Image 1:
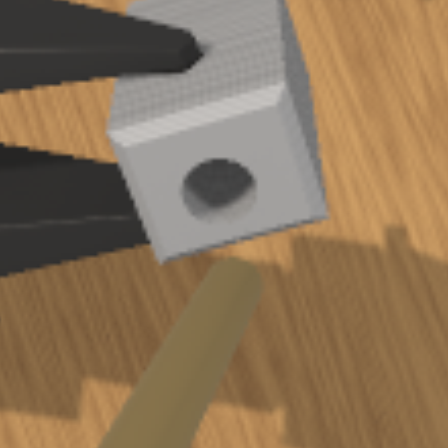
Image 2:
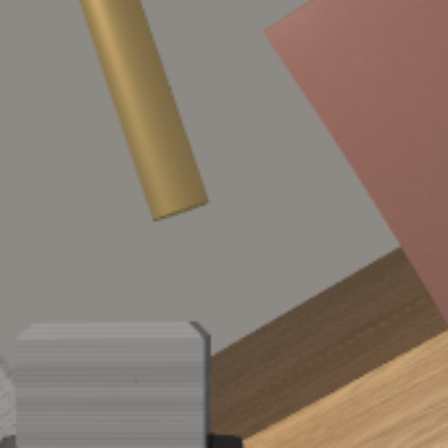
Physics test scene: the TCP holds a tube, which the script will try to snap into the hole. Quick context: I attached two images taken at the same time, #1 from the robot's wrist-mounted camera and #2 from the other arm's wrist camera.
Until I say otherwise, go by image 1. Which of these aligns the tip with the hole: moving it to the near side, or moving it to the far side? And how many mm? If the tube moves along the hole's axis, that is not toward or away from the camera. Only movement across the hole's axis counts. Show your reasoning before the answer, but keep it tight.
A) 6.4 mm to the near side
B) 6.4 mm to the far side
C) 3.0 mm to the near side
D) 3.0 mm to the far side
Image 1: tip at [233, 285], hole at [219, 192]
Image 2: tip at [181, 211], hole at [131, 321]
Let g be the gap along the axis, d the offset away from image 1's camera, and s the offset to the right in image 1
s ≈ 1.9 mm
In image 1 it looks 12.6 mm out along the axis: 0.48 g + 0.88 d - 0.01 s = 12.6
In image 2 it looks 14.6 mm out along the axis: 1.0 g = 14.6
Solving: g = 14.6 mm, d = 6.4 mm
=> A
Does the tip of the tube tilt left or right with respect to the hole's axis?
Right
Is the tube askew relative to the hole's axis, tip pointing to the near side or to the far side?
Far side
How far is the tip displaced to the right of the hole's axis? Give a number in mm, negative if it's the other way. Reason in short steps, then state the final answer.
Tip at [233, 285], hole at [219, 192]
Gap along the axis ≈ 14.6 mm
Pushed straight in, it lands at [232, 230]
Its miss has a component of 13.1 px right
Scale that way ≈ 7.0 px/mm
Offset = 13.1 / 7.0 = 1.9 mm
=> 1.9
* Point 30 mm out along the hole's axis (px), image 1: [219, 310]
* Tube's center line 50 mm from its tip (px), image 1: [157, 424]
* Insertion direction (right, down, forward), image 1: [-0.04, -0.64, 0.77]
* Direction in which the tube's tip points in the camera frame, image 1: [0.12, -0.39, 0.91]
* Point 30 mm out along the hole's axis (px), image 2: [132, 100]
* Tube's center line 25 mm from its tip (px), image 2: [122, 39]
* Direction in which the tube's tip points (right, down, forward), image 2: [0.32, 0.94, 0.15]
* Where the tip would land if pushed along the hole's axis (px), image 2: [181, 321]
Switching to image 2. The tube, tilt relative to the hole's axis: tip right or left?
Right
